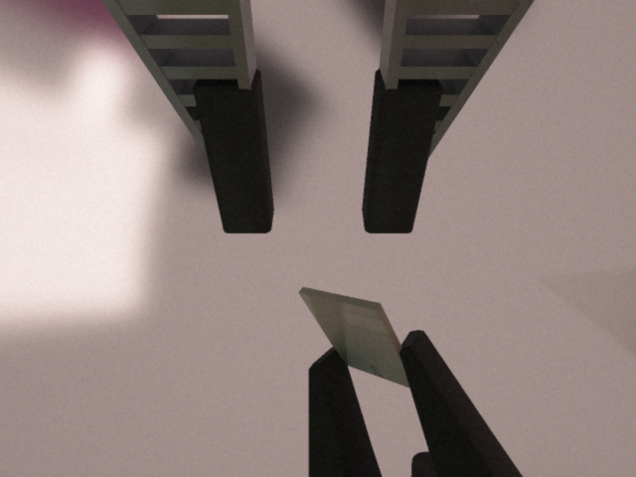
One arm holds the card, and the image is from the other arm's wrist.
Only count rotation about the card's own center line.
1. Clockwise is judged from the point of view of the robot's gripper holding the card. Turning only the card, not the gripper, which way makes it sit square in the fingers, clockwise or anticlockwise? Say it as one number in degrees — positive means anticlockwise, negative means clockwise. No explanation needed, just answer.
-27
